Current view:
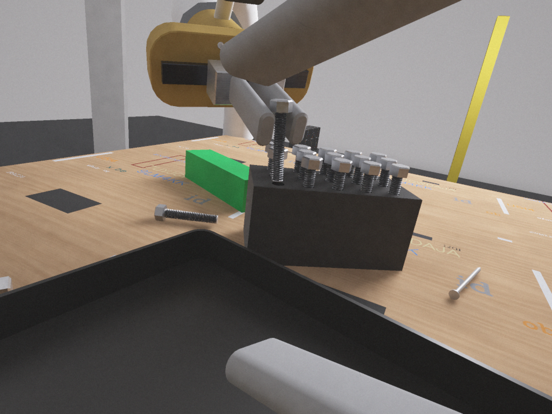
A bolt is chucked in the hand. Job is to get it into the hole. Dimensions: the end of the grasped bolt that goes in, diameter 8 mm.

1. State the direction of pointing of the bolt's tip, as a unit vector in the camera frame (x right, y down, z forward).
[-0.05, 0.93, 0.37]
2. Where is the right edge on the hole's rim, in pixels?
(284, 184)
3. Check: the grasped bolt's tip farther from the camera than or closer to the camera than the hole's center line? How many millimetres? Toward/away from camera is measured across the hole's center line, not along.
Hard to tell from this view: probably between 7.0 mm closer and 4.0 mm farther. A closer look or another angle would help.
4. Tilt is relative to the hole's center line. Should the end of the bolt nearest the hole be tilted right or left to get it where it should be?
left
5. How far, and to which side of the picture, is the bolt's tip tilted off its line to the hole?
4° to the right
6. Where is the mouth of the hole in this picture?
(278, 183)
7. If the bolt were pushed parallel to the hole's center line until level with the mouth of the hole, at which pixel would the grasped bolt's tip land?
(276, 184)
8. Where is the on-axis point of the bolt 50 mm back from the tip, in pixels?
(281, 103)
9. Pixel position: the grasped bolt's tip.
(277, 180)
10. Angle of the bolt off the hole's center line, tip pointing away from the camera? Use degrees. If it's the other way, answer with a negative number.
2
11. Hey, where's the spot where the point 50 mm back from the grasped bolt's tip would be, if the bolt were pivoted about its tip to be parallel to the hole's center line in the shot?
(287, 103)
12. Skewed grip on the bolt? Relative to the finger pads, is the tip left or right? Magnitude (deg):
0°
